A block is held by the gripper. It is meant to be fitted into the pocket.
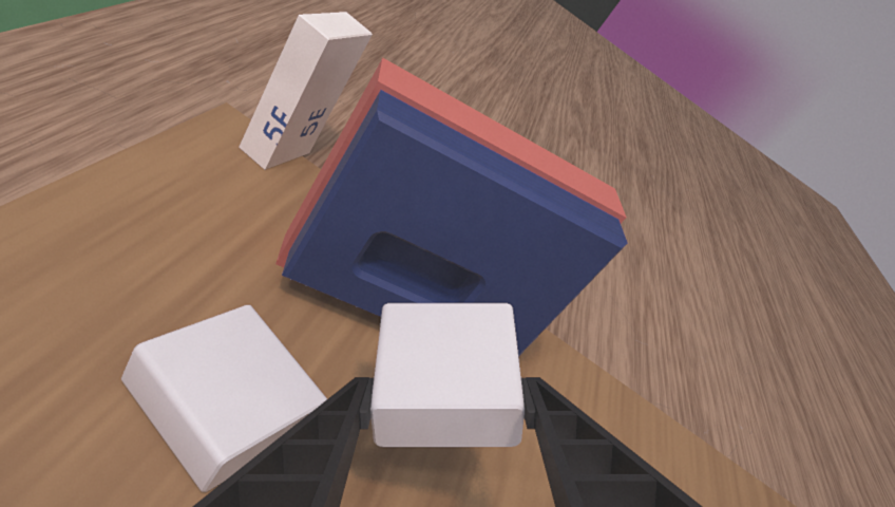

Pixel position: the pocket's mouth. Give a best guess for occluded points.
(419, 276)
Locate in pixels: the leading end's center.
(447, 322)
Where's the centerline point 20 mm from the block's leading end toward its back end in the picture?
(447, 368)
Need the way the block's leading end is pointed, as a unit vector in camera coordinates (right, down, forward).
[0.00, -0.60, 0.80]
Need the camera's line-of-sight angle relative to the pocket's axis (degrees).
39.9
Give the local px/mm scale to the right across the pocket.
2.7
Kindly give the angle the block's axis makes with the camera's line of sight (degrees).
43.2
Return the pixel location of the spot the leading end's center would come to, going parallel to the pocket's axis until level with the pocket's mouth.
(447, 262)
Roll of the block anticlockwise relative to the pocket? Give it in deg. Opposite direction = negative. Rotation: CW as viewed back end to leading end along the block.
31.0
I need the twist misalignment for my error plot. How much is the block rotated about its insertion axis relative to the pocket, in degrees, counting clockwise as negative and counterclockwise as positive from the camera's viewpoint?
31.0°
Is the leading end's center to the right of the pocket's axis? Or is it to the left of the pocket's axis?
Right
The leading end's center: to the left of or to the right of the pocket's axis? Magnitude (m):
0.0099 m right
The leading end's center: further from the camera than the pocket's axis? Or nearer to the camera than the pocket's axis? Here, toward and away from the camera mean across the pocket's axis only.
Nearer
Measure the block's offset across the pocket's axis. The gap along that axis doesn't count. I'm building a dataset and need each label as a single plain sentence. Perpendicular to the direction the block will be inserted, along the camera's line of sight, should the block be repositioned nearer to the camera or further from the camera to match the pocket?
It should be repositioned further from the camera.
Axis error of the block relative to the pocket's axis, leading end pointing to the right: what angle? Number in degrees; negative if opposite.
0.3
